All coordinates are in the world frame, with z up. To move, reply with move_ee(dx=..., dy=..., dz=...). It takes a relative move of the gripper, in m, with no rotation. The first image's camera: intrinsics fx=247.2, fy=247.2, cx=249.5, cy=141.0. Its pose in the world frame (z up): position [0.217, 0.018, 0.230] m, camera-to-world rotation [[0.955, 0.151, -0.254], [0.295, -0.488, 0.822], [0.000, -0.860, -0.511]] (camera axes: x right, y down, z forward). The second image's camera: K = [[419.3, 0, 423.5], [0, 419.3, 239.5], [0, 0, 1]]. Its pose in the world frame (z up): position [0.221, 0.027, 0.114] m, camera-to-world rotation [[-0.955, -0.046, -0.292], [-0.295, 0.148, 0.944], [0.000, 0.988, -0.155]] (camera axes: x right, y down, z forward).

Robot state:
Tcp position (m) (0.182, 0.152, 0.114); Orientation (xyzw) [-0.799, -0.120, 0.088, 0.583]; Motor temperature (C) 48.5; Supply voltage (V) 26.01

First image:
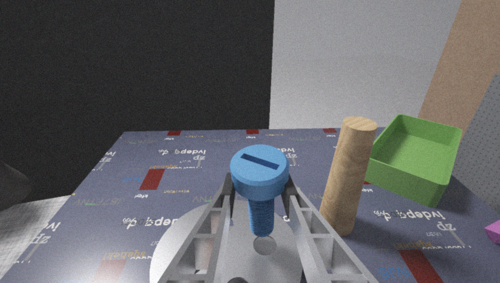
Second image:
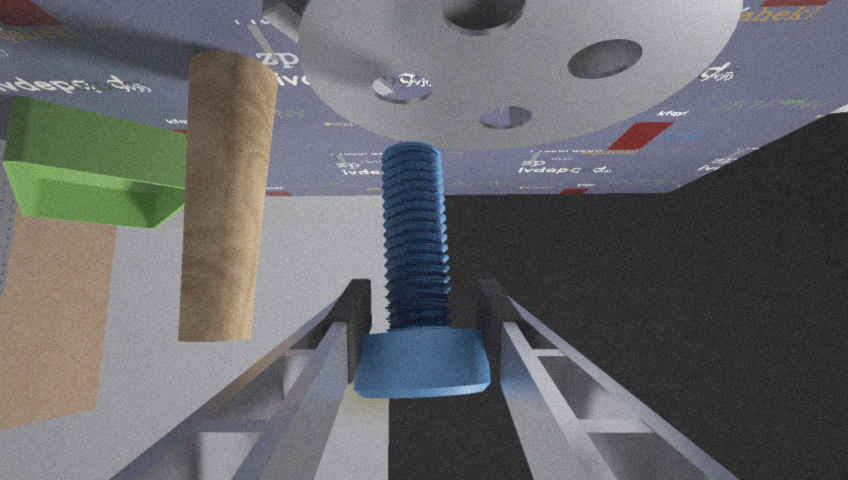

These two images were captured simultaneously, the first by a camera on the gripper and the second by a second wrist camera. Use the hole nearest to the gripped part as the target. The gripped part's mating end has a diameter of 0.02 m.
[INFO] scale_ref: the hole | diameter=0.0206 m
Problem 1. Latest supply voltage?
26.01 V

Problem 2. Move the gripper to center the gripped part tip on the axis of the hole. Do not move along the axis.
move_ee(dx=0.003, dy=0.001, dz=0.000)
